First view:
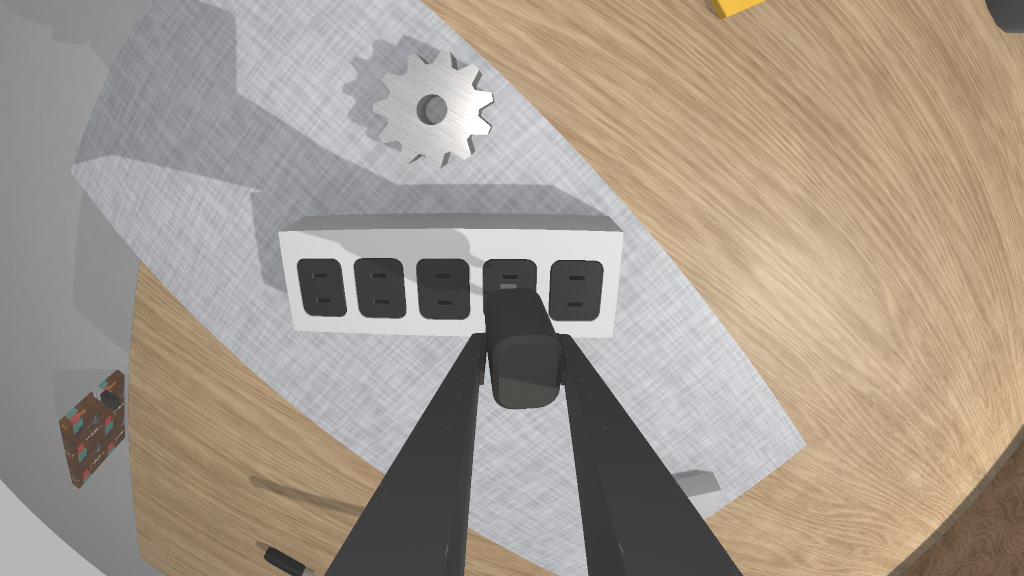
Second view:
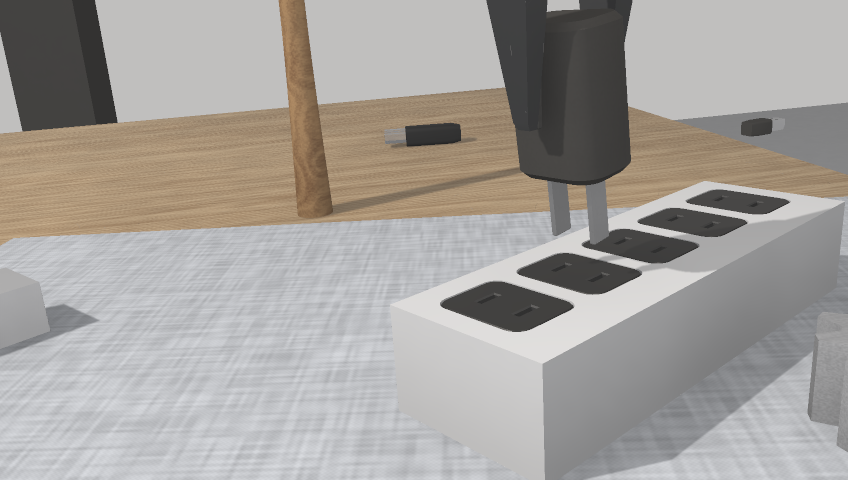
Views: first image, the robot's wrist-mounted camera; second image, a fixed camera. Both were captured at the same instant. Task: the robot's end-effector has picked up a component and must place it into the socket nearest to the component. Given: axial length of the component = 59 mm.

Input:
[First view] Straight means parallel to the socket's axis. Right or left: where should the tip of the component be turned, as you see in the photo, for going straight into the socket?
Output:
right
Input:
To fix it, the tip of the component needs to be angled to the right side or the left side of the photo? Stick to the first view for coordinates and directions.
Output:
It needs to be angled to the right side.
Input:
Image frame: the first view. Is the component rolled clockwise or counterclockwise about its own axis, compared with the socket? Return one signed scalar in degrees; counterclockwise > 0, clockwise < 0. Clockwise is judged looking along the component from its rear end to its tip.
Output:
0.0
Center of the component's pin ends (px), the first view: [507, 299]
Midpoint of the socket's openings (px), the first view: [509, 290]
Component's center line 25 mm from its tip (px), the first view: [514, 326]
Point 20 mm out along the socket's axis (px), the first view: [509, 309]
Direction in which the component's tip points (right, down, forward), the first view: [-0.11, -0.38, 0.92]
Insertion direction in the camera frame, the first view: [0.00, -0.37, 0.93]
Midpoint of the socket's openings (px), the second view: [578, 271]
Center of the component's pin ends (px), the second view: [580, 236]
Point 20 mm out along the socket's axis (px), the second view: [577, 201]
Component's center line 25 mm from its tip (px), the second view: [572, 148]
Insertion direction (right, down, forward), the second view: [0.07, 0.95, 0.31]
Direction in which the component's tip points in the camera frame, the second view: [0.15, 0.92, 0.37]
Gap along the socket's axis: 10 mm
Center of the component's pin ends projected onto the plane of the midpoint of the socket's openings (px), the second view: [580, 271]
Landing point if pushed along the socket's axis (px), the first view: [507, 290]
